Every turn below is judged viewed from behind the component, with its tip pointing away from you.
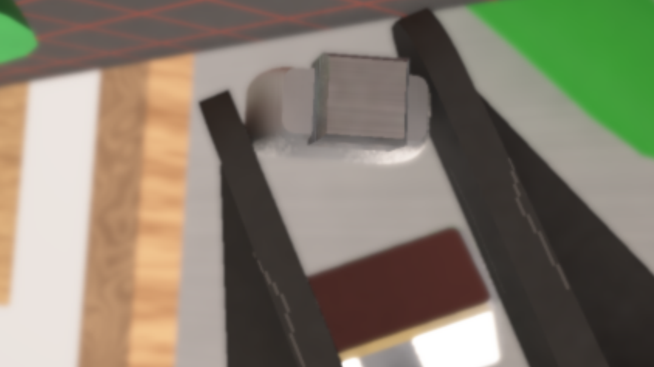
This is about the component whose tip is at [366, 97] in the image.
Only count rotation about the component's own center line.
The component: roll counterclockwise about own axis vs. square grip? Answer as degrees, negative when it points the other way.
26
